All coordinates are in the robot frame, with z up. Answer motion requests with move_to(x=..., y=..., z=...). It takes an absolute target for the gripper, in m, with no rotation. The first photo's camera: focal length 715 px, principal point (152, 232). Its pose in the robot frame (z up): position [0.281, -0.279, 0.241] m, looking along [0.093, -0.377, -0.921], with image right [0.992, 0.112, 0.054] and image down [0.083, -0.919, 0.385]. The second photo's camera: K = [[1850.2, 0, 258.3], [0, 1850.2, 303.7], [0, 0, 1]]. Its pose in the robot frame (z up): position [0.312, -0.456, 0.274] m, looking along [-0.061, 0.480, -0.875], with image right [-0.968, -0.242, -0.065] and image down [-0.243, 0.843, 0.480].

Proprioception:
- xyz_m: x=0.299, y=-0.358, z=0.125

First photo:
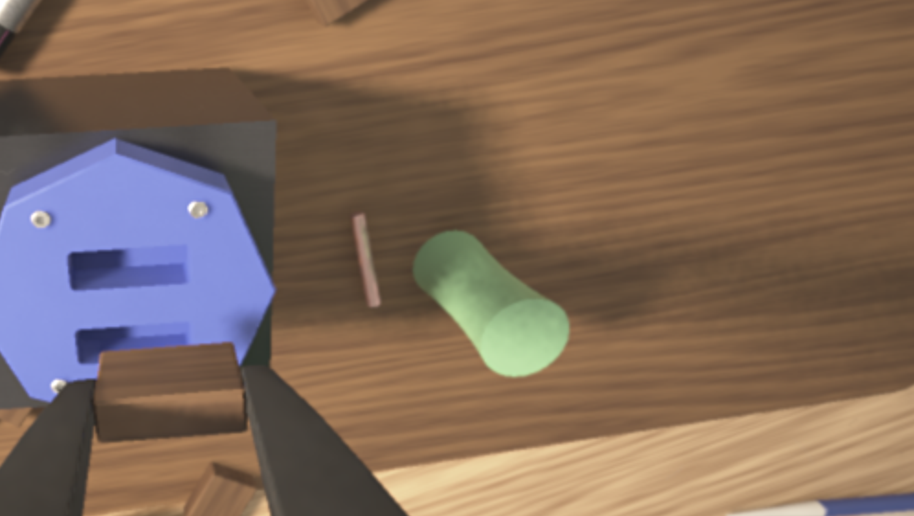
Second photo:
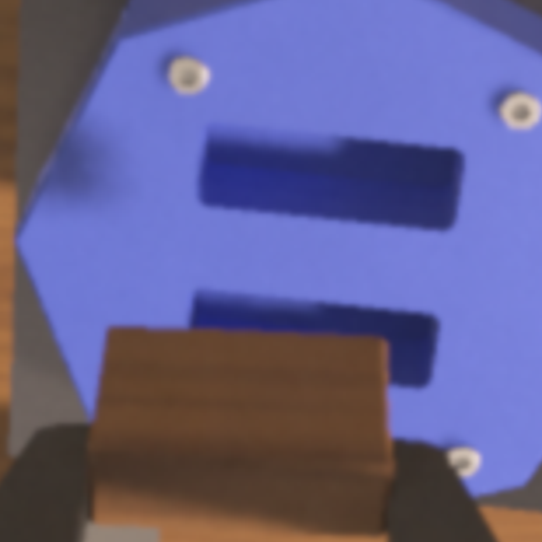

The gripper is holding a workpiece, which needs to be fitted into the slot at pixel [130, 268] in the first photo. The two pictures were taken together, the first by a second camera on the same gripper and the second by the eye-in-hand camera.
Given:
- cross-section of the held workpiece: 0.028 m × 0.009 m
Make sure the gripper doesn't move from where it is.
move_to(x=0.299, y=-0.358, z=0.125)
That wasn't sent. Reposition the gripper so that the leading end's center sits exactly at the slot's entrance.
move_to(x=0.291, y=-0.348, z=0.100)
